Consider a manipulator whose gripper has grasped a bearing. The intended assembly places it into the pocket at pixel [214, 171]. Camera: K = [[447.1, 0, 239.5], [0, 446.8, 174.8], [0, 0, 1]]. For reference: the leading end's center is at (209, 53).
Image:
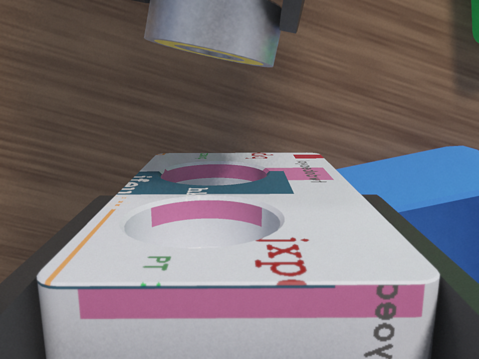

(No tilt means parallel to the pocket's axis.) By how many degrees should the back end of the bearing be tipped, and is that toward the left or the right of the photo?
12.2°, toward the left.
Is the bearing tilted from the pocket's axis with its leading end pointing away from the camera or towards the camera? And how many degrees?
Towards, 1.4°
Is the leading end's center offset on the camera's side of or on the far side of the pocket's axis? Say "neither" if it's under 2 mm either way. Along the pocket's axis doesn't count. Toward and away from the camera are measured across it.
Camera's side
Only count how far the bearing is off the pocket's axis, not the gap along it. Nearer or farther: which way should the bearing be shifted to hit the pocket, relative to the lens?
Farther
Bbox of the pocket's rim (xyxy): [160, 161, 266, 184]
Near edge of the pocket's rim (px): (214, 184)
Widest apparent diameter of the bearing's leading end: 132 px
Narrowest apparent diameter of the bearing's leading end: 9 px
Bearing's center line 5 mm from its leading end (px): (215, 21)
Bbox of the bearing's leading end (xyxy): [144, 37, 272, 67]
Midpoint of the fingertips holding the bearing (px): (215, 16)
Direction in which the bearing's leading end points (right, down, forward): [-0.21, 0.96, 0.18]
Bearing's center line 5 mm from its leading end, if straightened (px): (209, 20)
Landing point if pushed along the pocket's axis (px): (211, 189)
